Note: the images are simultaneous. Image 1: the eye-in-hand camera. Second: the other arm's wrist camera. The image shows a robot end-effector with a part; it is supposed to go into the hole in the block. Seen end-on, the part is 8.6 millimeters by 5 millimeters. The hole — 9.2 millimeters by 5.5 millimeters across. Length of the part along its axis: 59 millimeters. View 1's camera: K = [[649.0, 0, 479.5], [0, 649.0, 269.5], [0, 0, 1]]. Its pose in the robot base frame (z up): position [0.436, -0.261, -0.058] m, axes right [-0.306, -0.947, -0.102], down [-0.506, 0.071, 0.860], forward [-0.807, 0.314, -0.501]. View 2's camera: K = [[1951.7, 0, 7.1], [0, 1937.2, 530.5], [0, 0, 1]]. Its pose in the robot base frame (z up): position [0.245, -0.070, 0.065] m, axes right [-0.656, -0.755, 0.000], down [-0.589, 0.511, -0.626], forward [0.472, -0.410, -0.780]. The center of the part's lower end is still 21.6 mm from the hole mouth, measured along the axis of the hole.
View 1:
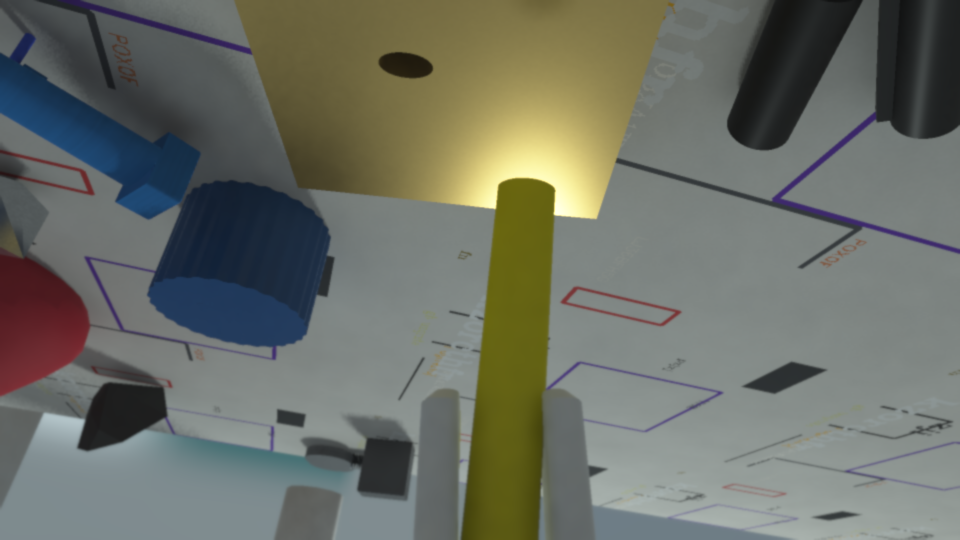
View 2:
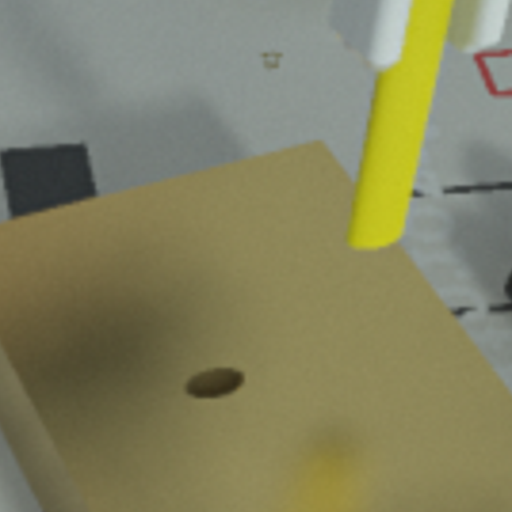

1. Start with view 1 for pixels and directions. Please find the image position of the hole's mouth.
(405, 65)
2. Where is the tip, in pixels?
(526, 185)
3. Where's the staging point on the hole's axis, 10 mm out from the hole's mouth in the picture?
(395, 110)
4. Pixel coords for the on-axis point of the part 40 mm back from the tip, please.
(506, 455)
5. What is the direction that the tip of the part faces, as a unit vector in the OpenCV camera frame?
[0.10, -0.86, 0.50]
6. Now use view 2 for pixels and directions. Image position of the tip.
(373, 237)
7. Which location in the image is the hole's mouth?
(215, 383)
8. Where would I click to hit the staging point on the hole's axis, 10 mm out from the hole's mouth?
(221, 334)
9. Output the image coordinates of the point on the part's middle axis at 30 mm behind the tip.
(409, 59)
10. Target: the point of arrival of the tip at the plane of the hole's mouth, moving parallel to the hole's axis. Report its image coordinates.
(352, 347)
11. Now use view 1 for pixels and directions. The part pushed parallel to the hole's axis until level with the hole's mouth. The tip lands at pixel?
(535, 81)
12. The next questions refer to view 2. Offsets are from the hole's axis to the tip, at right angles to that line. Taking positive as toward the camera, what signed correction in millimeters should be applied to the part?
+11.1 mm
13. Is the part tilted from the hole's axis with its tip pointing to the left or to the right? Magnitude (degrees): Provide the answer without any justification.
left, 0.2°
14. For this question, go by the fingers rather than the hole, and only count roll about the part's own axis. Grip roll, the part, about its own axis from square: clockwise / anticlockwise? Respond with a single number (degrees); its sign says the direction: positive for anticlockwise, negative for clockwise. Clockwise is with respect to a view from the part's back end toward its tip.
0.3
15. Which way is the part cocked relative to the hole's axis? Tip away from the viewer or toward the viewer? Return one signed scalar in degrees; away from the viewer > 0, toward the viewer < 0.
-0.2
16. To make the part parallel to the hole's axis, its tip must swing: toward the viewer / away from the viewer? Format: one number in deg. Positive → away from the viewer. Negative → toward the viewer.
0.2
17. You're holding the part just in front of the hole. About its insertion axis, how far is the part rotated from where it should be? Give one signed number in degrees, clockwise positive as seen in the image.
-2.3°
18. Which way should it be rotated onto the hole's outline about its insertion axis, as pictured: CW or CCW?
CW
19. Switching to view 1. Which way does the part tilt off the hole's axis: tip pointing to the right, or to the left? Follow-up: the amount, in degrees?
left, 0.2°
